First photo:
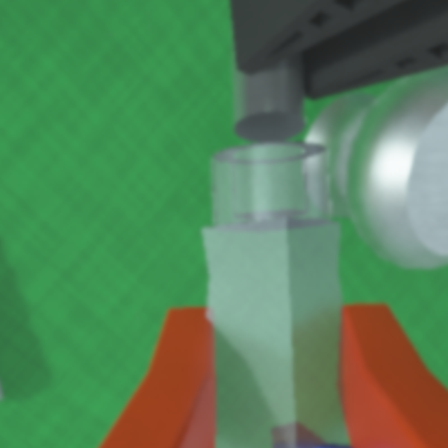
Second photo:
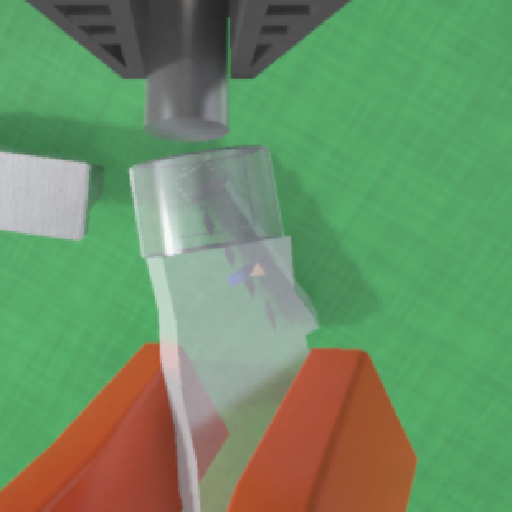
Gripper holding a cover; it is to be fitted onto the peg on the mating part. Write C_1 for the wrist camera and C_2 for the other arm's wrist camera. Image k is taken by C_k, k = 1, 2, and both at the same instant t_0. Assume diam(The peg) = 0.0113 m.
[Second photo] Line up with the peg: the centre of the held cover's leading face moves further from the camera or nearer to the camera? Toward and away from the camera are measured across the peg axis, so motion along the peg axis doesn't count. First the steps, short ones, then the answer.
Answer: The second photo: leading end at (198, 158), peg at (186, 130)
The first photo: leading end at (268, 153), peg at (269, 127)
Let g be the gap along the axis, d the offset away from the second photo's camera, and s the offset to the right in the second photo
s ≈ 1.7 mm
In the second photo it looks 3.6 mm out along the axis: 0.96 g + 0.28 d = 3.6
In the first photo it looks -0.3 mm across the axis (right is positive): -0.72 d + 0.69 s = -0.3
Solving: g = 3.2 mm, d = 2.0 mm
So: nearer
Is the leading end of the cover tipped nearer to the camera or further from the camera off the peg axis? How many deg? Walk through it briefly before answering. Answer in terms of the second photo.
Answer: If it were straight, the cover would be seen about 76° from end-on
It's seen about 85° from end-on
Its rear end leans 85 - 76 = 9° further from the camera, so its leading end points nearer to the camera
So: nearer, 9°
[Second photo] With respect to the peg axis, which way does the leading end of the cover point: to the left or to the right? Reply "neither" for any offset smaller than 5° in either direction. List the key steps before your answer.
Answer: Leading end at (198, 158)
30 mm back along its center line: (236, 394)
If it were straight, that would be at (196, 403)
The difference has a component of 41.1 px to the right
At about 8.21 px/mm, that's 41.1 / 8.21 = 5.0 mm
Its rear end leans asin(5.0 / 30) = 10° that way, so its leading end points to the left
So: left
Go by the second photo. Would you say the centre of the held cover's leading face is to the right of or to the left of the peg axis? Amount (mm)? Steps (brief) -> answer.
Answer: Leading end at (198, 158), peg at (186, 130)
Gap along the axis ≈ 3.2 mm
Pushed straight on, it lands at (199, 134)
Its miss has a component of 13.0 px to the right
Scale that way ≈ 7.58 px/mm
Offset = 13.0 / 7.58 = 1.7 mm
So: right, 1.7 mm
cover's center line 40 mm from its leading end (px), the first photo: (279, 402)
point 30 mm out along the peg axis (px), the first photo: (275, 313)
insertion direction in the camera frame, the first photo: [0.00, -0.98, 0.21]
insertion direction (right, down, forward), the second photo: [0.02, -0.95, 0.30]
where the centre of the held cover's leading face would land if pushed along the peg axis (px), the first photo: (267, 135)
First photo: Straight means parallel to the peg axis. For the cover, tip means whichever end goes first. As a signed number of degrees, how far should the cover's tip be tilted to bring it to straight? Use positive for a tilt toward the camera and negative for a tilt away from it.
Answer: -13°
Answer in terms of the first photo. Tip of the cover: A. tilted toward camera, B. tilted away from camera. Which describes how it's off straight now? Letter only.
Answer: A
